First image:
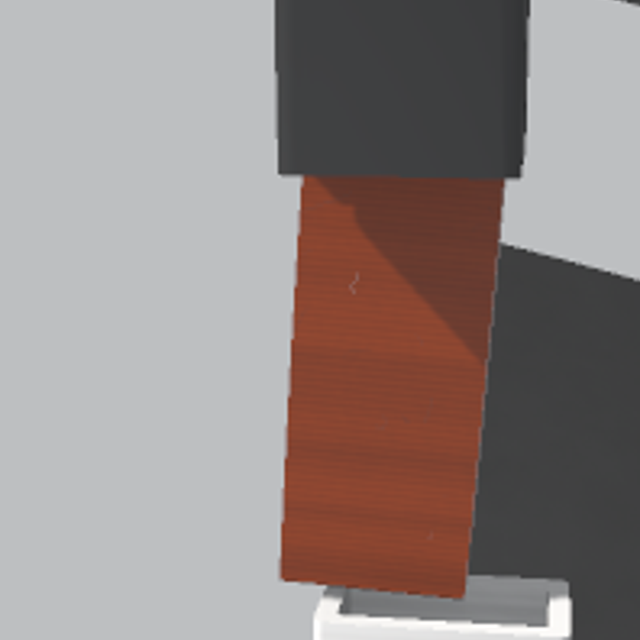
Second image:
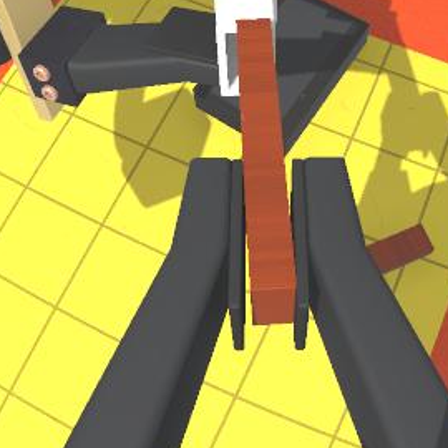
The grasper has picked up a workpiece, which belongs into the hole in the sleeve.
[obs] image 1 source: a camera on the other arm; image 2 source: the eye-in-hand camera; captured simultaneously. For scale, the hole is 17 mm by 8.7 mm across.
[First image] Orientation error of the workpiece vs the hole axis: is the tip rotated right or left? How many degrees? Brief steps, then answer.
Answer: Tip at (376, 576)
30 mm back along its center line: (403, 215)
If it were straight, that would be at (383, 214)
The difference has a component of 19.7 px right
At about 12.93 px/mm, that's 19.7 / 12.93 = 1.5 mm
Its tail end leans asin(1.5 / 30) = 3° that way, so its tip points left
So: 3° left
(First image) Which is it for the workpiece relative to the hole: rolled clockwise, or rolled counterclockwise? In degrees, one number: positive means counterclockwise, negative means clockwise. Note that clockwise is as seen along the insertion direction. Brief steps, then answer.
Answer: Across its tip, its midline runs from (286, 567) to (466, 586)
Matched to the hole, that would run from (286, 567) to (466, 586)
So it's rolled about 0°
So: 0
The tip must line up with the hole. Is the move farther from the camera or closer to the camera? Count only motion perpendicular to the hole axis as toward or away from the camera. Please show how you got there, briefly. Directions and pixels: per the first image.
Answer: The first image: tip at (376, 576), hole at (446, 600)
The second image: tip at (253, 45), hole at (247, 62)
Let g be the gap along the axis, d the offset away from the first image's camera, and s the offset to the right in the first image
s ≈ -5.9 mm
In the first image it looks 1.7 mm out along the axis: 0.92 g + 0.38 d + 0.01 s = 1.7
In the second image it looks 1.5 mm across the axis (right is positive): 1.0 d + 0.09 s = 1.5
Solving: g = 1.1 mm, d = 2.0 mm
So: closer
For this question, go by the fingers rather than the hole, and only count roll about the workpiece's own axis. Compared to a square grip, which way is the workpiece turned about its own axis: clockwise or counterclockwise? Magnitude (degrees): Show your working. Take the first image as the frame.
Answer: Across its tip, its midline runs from (286, 567) to (466, 586)
Square in the fingers, that would run from (286, 567) to (466, 586)
So it's rolled about 0°
So: 0°
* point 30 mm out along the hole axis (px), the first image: (460, 234)
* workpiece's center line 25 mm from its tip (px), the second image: (260, 143)
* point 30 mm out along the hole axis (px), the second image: (249, 176)
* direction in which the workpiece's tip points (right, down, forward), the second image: [-0.07, -0.76, 0.65]
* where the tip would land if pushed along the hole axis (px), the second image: (253, 41)
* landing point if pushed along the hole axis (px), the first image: (375, 589)
